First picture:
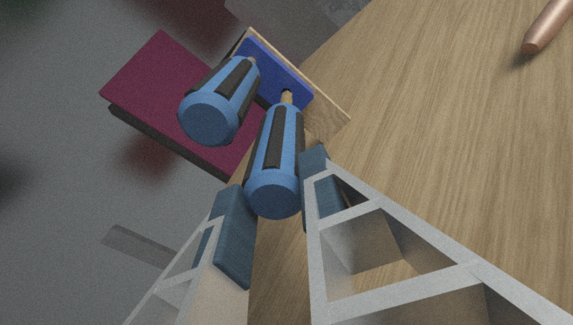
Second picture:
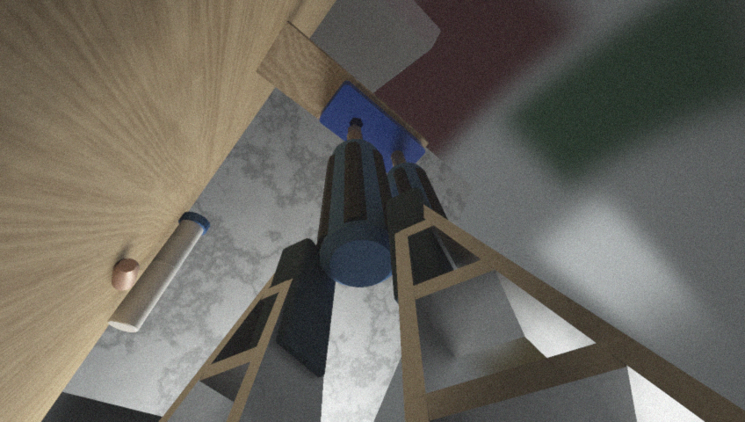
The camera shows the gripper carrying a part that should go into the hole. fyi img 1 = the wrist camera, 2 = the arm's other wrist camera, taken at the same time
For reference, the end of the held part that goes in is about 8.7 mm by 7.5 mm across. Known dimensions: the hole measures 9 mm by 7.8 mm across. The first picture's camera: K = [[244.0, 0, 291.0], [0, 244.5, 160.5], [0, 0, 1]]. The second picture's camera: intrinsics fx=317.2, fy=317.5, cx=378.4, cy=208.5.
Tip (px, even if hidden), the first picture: [287, 95]
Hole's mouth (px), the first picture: [286, 92]
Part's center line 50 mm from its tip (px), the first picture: [283, 124]
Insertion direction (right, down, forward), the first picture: [0.03, -0.56, 0.83]
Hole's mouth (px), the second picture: [356, 124]
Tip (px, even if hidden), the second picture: [354, 130]
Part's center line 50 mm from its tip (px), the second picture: [356, 166]
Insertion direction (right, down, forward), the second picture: [-0.08, -0.53, 0.84]
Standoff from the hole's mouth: 9.7 mm
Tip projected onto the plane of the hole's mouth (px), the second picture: [354, 125]
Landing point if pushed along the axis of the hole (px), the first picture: [287, 91]
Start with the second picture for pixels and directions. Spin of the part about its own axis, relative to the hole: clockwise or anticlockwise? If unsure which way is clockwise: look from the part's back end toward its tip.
Clockwise
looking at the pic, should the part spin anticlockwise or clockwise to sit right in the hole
anticlockwise
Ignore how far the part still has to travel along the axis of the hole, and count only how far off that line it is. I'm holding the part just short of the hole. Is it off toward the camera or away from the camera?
It's off away from the camera.
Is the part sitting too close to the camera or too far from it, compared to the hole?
Too far
